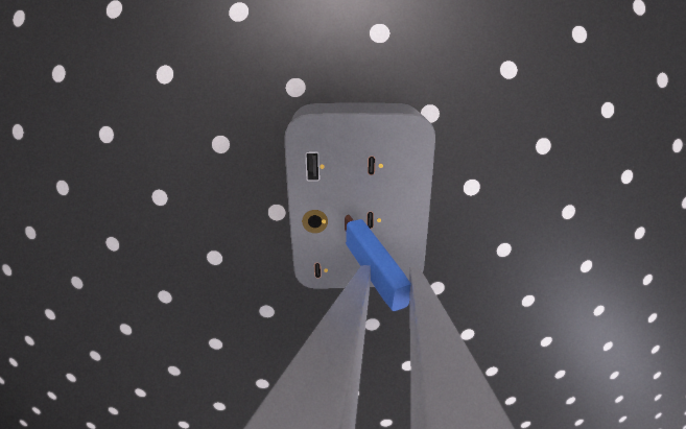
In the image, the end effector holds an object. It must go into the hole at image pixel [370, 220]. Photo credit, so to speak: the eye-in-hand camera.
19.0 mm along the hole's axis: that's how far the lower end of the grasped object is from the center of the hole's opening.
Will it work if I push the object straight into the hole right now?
Not yet. Tilt the object's tail end 20 degrees left and 15 degrees towards the camera, pivoting on its tip. Move the object 10.2 mm right and 9.3 mm away from the camera. Then slide it straight in.
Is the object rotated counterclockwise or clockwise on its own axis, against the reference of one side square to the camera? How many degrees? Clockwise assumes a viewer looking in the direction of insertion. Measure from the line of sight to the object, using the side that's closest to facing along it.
clockwise, 30 degrees
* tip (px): (347, 222)
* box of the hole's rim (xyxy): [367, 211, 373, 228]
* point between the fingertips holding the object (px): (390, 272)
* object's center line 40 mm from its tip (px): (393, 286)
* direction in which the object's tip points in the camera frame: [-0.46, -0.65, 0.60]
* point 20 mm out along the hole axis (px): (374, 239)
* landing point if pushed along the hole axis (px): (345, 205)
